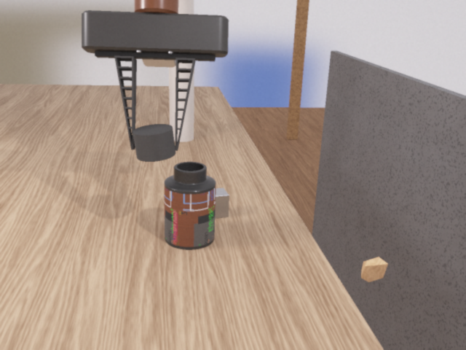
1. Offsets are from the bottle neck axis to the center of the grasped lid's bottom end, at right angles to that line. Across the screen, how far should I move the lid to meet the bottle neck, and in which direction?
38.4 mm to the right
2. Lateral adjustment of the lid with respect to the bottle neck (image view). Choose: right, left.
Right
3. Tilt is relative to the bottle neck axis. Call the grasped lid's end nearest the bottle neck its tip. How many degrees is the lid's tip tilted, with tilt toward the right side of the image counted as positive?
7°
